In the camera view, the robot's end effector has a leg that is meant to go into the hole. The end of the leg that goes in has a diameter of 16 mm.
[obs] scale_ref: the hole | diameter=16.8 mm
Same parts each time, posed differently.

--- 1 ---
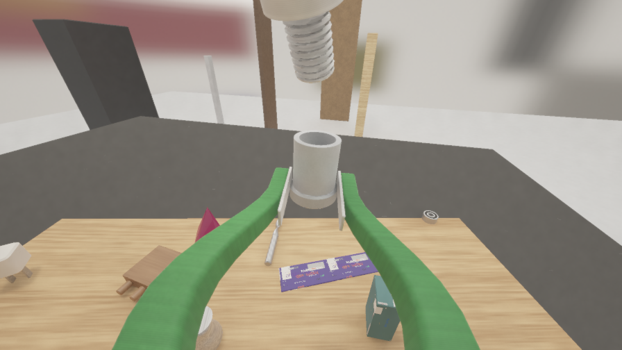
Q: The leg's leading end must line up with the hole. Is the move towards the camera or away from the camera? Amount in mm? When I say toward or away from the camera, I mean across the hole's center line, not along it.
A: 3.0 mm towards
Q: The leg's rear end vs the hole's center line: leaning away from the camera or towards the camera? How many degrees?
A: 28.2° towards
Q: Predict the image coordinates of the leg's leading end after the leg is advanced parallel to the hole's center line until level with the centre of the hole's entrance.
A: (310, 135)
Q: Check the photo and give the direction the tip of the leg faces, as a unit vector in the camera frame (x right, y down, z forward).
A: [0.16, 0.52, 0.84]
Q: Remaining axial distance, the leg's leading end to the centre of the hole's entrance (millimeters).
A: 26.5 mm

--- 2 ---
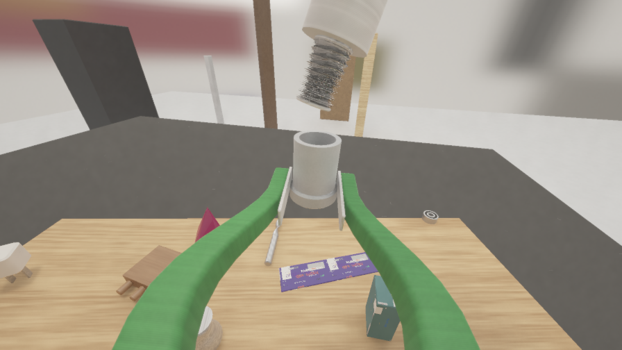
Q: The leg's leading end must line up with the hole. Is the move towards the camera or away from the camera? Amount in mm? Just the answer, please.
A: 0.1 mm towards
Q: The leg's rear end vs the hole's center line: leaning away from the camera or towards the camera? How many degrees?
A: 7.4° away
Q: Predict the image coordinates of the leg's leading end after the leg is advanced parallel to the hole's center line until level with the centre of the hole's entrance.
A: (310, 137)
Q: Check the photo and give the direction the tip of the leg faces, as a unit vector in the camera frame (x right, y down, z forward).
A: [-0.34, 0.86, 0.38]
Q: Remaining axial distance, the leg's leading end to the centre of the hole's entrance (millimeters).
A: 14.3 mm

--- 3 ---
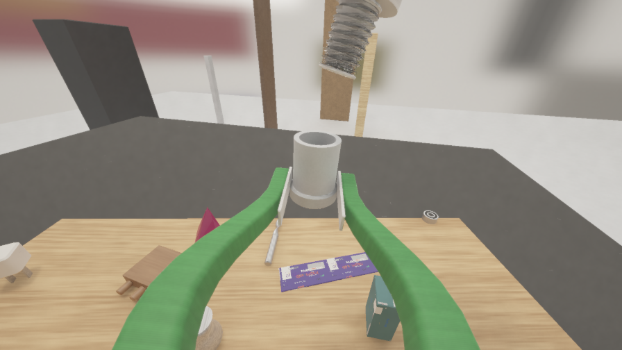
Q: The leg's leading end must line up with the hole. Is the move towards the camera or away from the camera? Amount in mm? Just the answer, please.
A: 2.2 mm towards
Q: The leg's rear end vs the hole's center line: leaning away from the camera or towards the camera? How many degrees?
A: 4.3° away
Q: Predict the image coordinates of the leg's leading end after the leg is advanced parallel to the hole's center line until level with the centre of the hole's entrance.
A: (329, 137)
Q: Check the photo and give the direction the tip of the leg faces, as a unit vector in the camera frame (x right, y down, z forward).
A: [-0.31, 0.84, 0.44]
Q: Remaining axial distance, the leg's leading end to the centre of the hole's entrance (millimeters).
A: 26.6 mm

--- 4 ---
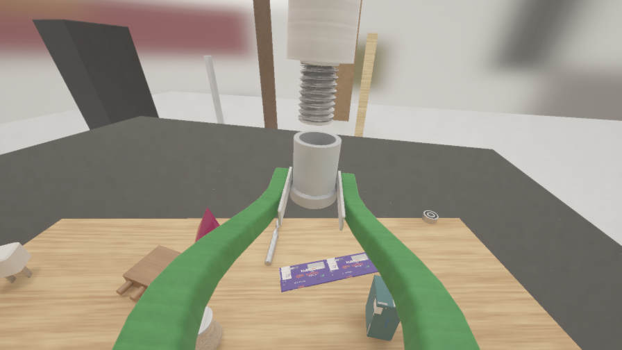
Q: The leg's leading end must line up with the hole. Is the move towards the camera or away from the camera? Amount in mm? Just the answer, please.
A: 2.6 mm towards
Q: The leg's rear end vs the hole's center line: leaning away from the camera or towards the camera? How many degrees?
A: 0.0°
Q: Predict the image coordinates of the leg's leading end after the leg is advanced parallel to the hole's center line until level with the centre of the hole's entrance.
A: (314, 135)
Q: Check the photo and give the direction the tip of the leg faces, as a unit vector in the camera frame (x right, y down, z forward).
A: [-0.06, 0.86, 0.51]
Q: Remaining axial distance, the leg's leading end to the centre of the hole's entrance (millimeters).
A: 7.1 mm

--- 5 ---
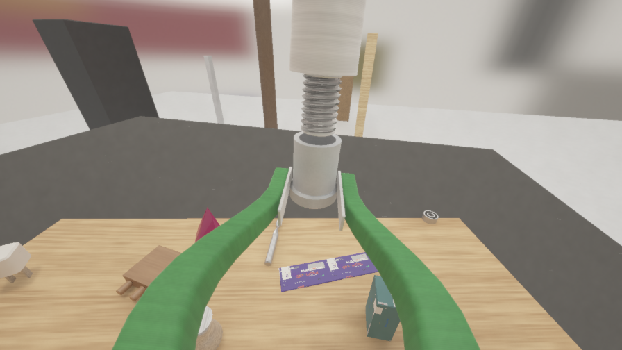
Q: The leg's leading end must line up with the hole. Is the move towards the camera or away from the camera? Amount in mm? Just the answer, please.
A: 0.0 mm
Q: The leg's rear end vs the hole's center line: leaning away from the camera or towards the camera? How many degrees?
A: 0.0°
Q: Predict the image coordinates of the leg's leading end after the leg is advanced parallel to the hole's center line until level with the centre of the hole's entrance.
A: (317, 138)
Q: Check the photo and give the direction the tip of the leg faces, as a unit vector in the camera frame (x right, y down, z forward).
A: [-0.06, 0.86, 0.51]
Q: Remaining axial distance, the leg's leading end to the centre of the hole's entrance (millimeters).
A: 3.5 mm

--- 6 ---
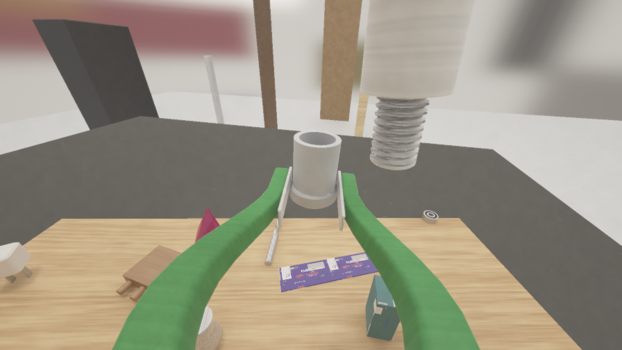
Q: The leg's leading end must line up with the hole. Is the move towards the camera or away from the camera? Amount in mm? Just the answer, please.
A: 16.1 mm away
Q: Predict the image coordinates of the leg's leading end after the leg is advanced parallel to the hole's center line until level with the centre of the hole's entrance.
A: (390, 164)
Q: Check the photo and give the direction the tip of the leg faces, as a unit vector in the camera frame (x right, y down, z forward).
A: [0.04, 0.87, 0.49]
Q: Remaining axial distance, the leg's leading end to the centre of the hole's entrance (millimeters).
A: 1.6 mm

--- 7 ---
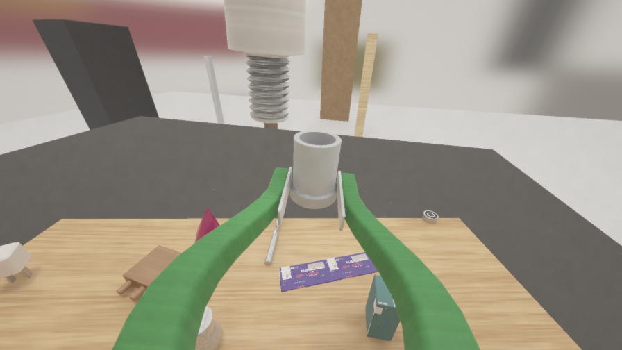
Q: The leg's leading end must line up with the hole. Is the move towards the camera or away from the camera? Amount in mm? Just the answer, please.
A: 2.7 mm away
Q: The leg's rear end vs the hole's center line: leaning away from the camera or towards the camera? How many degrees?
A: 3.6° towards
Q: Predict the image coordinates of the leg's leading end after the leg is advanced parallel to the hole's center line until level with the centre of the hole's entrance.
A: (270, 138)
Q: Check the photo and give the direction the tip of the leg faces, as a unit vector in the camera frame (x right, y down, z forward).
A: [-0.08, 0.83, 0.56]
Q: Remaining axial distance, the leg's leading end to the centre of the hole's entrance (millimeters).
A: 9.3 mm

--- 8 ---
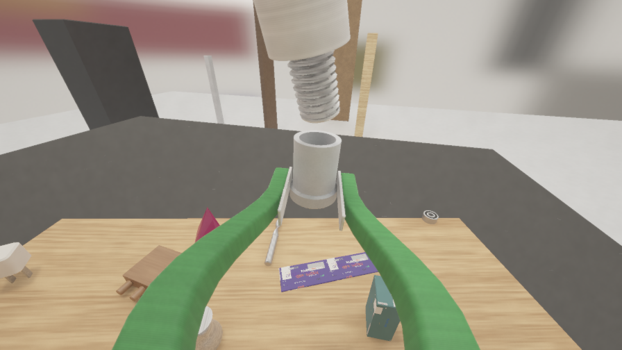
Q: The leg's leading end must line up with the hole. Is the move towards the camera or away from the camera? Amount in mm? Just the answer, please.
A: 7.2 mm away
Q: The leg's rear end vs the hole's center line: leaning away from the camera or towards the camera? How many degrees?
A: 15.0° towards
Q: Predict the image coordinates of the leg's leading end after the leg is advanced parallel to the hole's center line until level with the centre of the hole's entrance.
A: (317, 144)
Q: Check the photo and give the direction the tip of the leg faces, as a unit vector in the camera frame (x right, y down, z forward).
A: [0.19, 0.70, 0.69]
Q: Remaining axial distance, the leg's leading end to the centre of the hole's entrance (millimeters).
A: 13.0 mm
